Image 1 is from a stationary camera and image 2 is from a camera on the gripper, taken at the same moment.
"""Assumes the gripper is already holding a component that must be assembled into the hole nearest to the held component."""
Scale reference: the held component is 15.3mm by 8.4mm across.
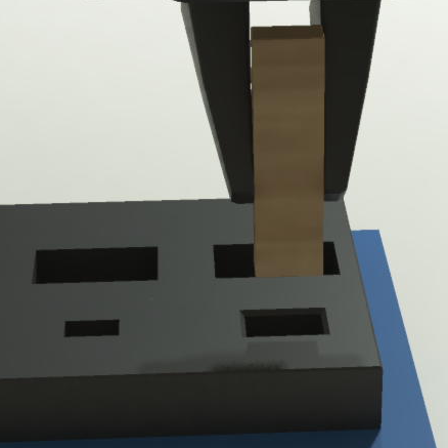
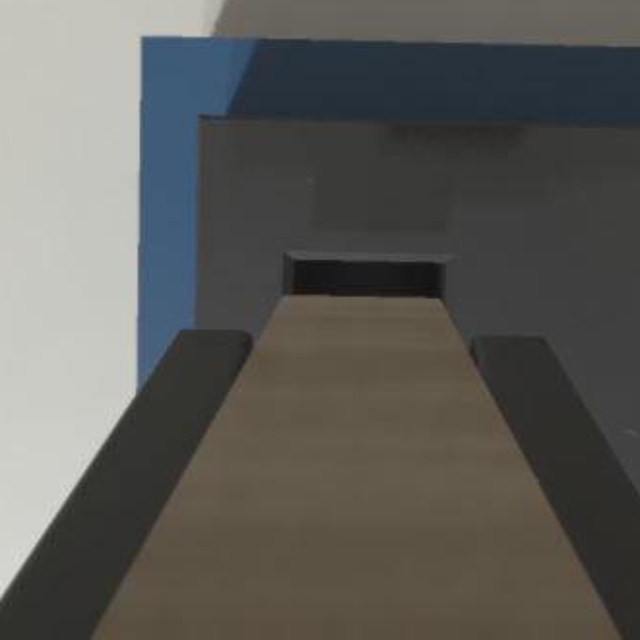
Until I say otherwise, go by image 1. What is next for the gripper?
It's lined up and straight, so guide it straight in.
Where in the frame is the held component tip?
(288, 269)
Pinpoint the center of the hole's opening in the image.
(284, 322)
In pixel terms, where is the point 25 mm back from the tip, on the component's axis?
(287, 168)
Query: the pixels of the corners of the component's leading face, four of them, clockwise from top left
(253, 262), (319, 259), (323, 276), (255, 278)
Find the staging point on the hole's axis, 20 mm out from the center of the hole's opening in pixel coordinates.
(284, 244)
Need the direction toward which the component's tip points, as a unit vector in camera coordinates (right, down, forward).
[0.01, 0.87, 0.49]
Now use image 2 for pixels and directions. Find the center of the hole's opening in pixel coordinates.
(368, 309)
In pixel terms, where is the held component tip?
(360, 338)
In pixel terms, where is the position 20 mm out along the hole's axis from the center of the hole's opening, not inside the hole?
(370, 355)
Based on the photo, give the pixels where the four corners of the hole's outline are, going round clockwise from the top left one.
(292, 260), (447, 263), (444, 358), (290, 355)
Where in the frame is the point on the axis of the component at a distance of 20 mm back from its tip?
(359, 407)
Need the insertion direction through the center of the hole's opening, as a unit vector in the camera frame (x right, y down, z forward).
[0.00, -0.03, 1.00]
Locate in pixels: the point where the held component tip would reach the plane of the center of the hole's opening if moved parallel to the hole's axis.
(361, 309)
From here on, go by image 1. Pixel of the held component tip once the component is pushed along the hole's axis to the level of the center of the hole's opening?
(288, 322)
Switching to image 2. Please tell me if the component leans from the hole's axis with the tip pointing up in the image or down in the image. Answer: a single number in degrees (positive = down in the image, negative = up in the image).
0
